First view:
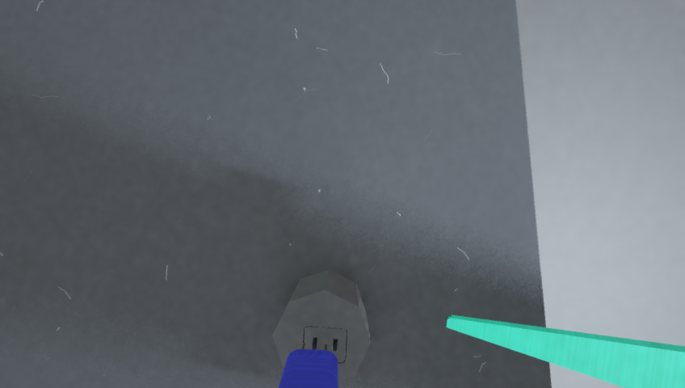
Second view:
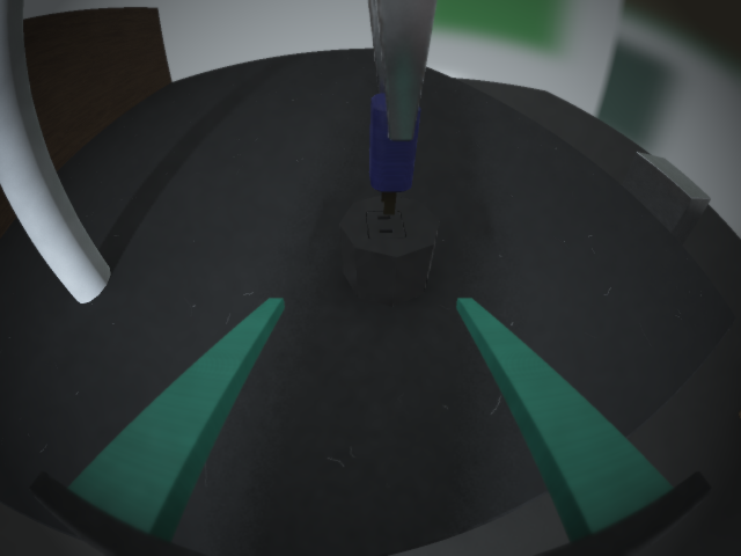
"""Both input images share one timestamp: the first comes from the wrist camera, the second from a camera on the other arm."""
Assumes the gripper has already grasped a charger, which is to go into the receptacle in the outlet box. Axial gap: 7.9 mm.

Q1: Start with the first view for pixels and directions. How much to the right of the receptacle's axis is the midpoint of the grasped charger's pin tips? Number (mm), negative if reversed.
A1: -5
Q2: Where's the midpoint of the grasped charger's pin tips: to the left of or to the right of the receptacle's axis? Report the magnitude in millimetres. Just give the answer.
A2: Left, 5 mm
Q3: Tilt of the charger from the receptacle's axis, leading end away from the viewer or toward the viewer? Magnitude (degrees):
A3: Away, 1°
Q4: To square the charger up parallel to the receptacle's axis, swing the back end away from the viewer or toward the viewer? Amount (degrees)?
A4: Away, 1°
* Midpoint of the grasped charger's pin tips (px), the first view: [314, 348]
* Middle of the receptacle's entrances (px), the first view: [324, 344]
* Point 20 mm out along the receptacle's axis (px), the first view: [322, 365]
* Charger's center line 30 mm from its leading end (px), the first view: [310, 383]
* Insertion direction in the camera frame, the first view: [0.01, -0.02, 1.00]
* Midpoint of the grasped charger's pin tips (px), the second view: [387, 207]
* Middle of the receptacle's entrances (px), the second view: [385, 224]
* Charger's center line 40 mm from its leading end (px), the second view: [392, 146]
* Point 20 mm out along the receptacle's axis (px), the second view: [386, 195]
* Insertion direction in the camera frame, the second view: [0.00, 0.67, 0.75]
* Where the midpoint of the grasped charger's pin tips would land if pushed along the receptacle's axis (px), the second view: [387, 218]
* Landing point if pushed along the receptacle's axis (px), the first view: [316, 341]
